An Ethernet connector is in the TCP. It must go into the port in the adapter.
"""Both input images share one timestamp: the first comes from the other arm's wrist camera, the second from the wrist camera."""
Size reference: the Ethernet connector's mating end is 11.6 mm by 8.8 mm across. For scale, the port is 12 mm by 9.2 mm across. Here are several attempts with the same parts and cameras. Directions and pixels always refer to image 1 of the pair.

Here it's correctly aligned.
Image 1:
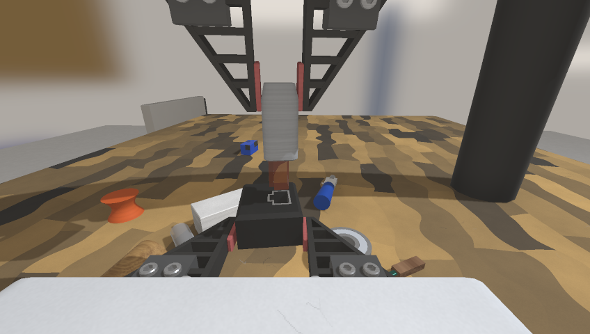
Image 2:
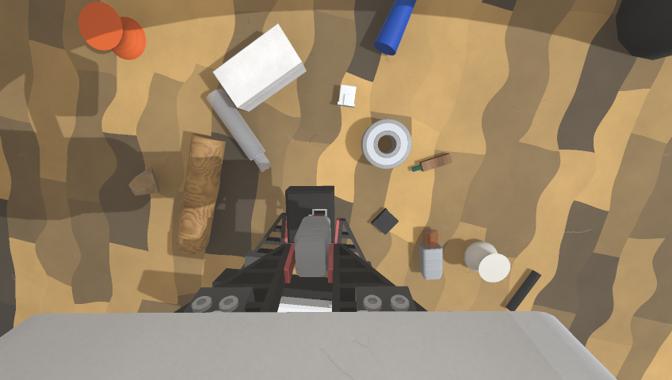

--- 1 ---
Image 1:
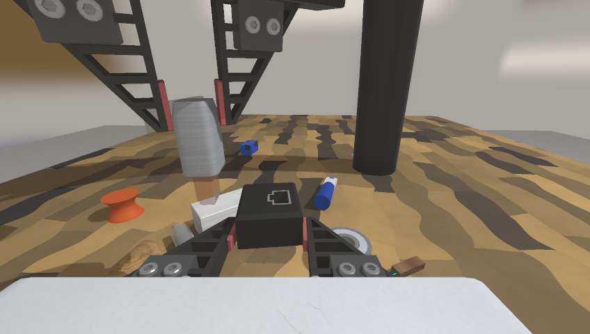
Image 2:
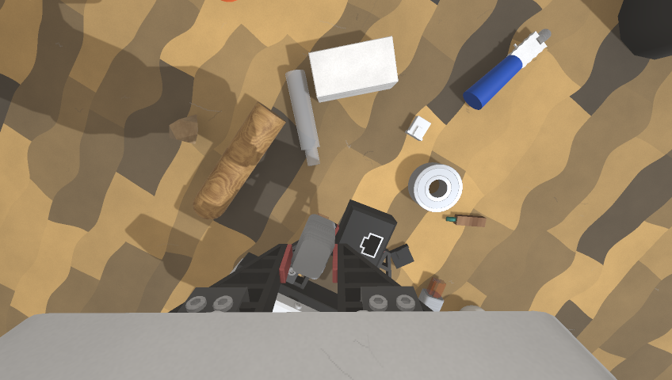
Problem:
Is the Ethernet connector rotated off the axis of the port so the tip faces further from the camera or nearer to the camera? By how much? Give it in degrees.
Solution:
0°

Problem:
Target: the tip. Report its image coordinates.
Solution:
(210, 198)

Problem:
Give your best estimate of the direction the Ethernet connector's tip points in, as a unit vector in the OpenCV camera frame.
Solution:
[0.01, 0.93, 0.37]

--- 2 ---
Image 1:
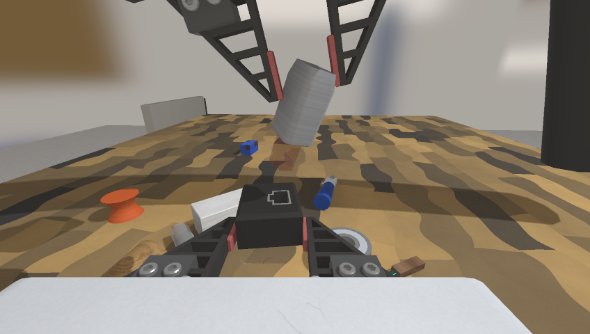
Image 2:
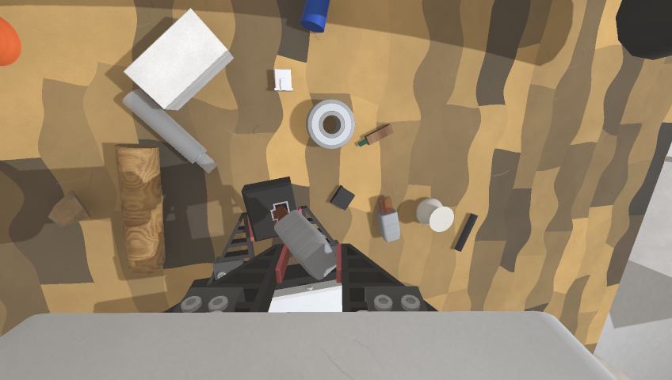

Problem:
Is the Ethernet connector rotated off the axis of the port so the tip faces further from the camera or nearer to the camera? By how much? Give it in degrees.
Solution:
Further, 9°

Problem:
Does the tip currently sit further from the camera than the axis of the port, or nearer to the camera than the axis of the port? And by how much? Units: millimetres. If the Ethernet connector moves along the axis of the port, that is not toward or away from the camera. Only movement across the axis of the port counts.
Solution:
Further, 4.2 mm

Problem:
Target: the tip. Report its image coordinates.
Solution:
(280, 164)

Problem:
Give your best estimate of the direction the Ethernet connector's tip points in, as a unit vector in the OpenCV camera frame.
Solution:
[-0.33, 0.82, 0.47]

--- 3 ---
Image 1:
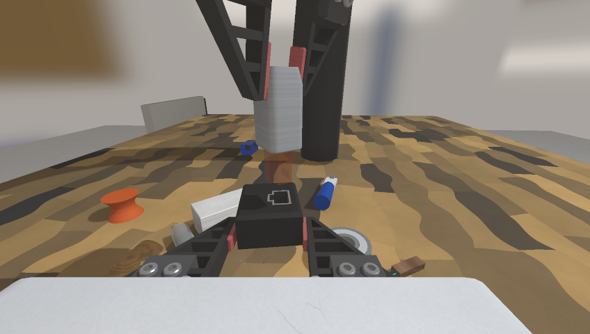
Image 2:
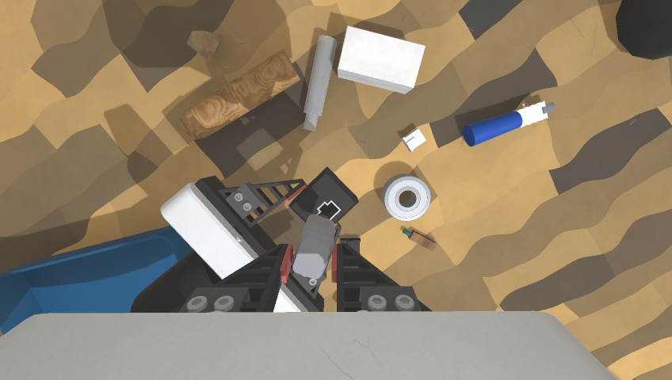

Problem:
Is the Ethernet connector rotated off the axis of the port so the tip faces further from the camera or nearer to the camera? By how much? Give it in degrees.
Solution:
0°

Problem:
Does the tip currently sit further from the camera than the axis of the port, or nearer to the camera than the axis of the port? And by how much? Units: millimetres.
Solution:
Nearer, 5.6 mm

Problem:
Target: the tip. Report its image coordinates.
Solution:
(278, 179)

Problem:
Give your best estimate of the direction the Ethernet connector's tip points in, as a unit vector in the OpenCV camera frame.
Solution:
[0.00, 0.93, 0.37]

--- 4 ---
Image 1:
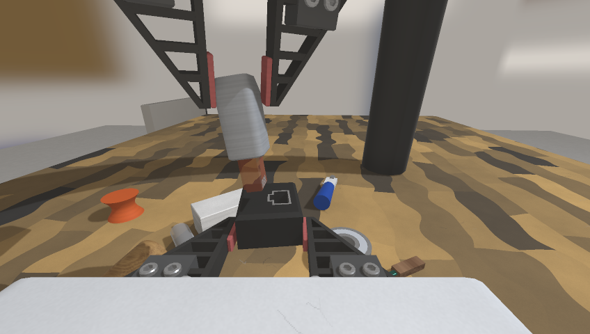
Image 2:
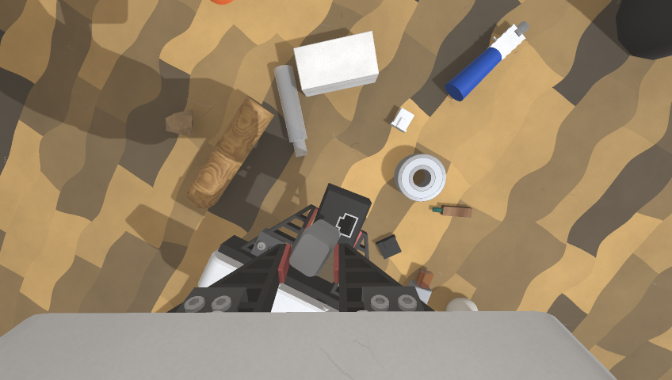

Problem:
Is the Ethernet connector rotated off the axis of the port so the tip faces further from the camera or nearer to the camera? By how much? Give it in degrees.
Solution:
Nearer, 6°

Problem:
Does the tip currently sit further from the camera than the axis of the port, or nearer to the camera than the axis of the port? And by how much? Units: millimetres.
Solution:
Nearer, 6.3 mm

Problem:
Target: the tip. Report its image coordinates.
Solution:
(257, 186)

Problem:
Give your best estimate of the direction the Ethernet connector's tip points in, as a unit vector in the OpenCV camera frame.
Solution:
[0.14, 0.95, 0.29]

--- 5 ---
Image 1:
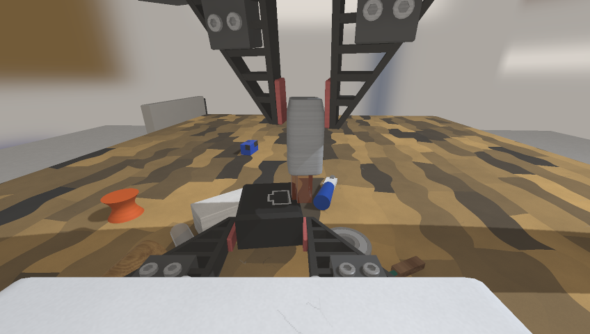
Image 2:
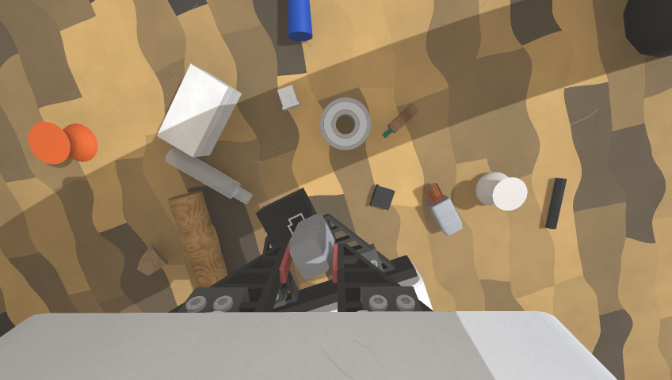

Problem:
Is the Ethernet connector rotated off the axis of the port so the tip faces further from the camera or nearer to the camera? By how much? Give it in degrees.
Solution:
0°

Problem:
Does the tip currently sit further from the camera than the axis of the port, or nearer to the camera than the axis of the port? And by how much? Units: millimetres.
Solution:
Nearer, 1.9 mm

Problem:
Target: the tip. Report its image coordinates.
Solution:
(303, 197)

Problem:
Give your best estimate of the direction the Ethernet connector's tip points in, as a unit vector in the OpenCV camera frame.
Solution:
[0.00, 0.93, 0.37]
